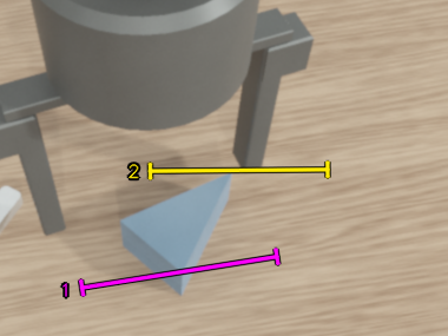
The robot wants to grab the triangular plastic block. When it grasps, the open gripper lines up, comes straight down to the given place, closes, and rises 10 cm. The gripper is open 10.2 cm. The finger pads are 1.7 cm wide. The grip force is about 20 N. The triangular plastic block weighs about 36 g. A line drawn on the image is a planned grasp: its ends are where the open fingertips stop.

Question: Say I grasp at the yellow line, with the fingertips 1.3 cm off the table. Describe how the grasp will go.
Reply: The fingers miss it, and close on air.
